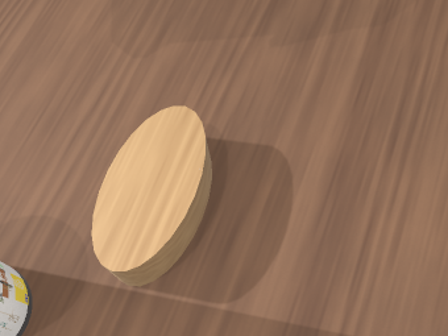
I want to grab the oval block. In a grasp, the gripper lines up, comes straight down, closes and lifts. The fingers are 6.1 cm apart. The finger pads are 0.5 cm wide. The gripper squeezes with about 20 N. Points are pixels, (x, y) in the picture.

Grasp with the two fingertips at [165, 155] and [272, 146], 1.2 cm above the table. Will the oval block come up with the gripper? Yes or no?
No
